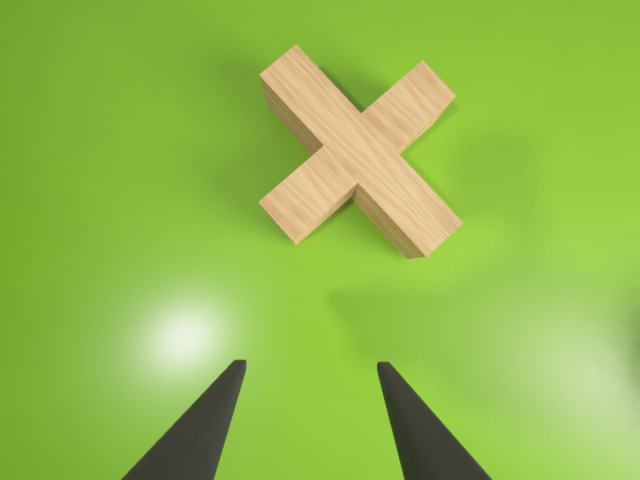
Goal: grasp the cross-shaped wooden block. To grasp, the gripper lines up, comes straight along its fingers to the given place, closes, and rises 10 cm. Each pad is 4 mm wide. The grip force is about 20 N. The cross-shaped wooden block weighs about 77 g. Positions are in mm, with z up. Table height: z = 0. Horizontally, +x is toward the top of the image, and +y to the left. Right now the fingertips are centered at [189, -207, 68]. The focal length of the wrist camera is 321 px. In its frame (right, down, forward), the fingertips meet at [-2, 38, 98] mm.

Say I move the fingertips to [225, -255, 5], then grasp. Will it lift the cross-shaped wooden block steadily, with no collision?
No

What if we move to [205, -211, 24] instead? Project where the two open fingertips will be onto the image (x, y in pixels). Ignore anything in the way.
[277, 299] and [366, 301]

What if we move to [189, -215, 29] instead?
[285, 337] and [379, 339]

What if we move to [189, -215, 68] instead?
[273, 365] and [403, 367]

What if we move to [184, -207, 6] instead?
[272, 339] and [353, 340]
